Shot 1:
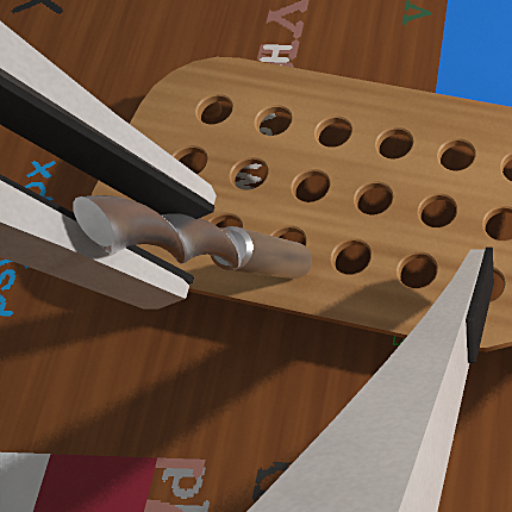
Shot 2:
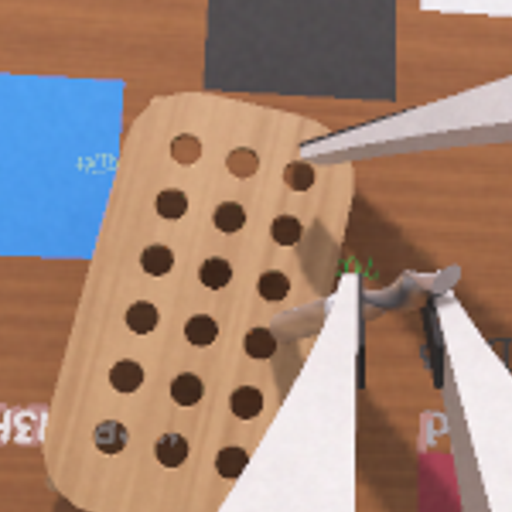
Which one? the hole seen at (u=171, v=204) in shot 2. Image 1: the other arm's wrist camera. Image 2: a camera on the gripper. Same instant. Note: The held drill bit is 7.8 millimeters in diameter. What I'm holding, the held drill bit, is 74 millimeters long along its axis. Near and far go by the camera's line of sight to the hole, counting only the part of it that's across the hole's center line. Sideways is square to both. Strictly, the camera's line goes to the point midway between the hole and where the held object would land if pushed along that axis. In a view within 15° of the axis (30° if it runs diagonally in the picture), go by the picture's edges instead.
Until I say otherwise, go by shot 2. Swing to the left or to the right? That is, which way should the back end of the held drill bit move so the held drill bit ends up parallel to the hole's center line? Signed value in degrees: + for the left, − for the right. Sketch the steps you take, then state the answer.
Lower end at x=282, y=327
50 mm back along its center line: x=380, y=299
If it were straight, that would be at x=287, y=293
The difference has a component of 94.1 px to the right
At about 5.05 px/mm, that's 94.1 / 5.05 = 18.6 mm
Its back end leans asin(18.6 / 50) = 22° that way, so its lower end points to the left
Answer: 22
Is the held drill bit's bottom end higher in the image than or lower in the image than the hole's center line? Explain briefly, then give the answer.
Lower end at x=282, y=327, hole at x=171, y=204
Gap along the axis ≈ 2.8 mm
Pushed straight in, it lands at x=282, y=329
Its miss has a component of 122.6 px toward the bottom of the picture
Scale that way ≈ 3.82 px/mm
Offset = 122.6 / 3.82 = 32.1 mm
Answer: Lower
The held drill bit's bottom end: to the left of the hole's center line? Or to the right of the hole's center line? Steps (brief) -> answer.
Lower end at x=282, y=327, hole at x=171, y=204
Gap along the axis ≈ 2.8 mm
Pushed straight in, it lands at x=282, y=329
Its miss has a component of 114.6 px to the right
Scale that way ≈ 3.94 px/mm
Offset = 114.6 / 3.94 = 29.1 mm
Answer: Right
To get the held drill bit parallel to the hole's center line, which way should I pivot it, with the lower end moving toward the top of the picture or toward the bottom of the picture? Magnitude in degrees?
0 degrees
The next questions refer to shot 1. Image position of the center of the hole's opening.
x=456, y=154
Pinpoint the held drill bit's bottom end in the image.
x=295, y=260
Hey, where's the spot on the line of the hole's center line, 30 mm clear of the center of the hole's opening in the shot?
x=435, y=72
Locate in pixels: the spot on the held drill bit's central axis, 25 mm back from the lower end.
x=248, y=251
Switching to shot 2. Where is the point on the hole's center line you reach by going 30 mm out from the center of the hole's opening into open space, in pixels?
x=156, y=167
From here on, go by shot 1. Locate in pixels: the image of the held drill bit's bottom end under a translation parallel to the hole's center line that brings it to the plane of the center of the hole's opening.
x=299, y=266
